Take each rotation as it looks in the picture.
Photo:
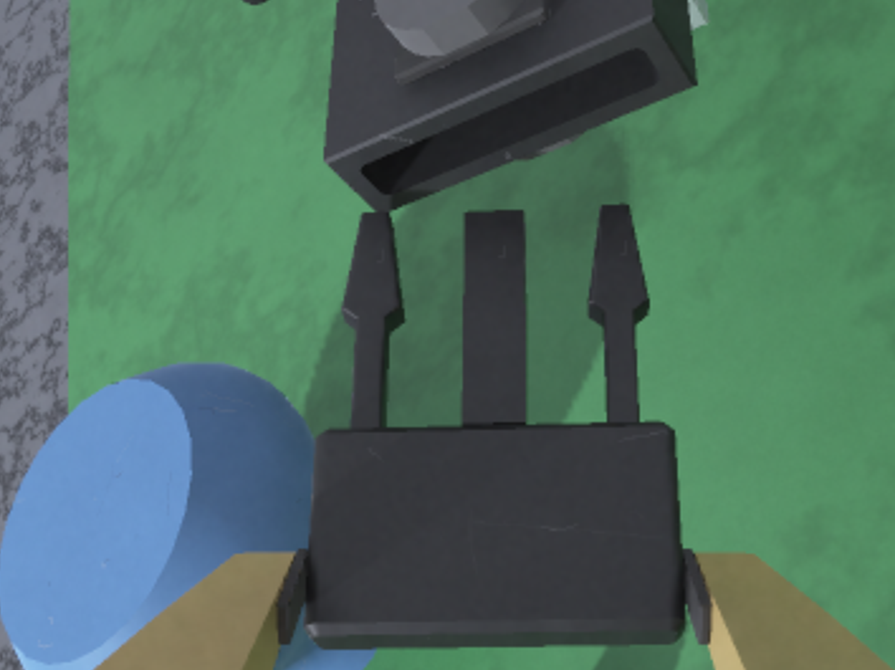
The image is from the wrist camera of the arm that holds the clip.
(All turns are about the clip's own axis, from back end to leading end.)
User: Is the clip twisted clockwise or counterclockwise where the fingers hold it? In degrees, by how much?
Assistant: Counterclockwise, 3°
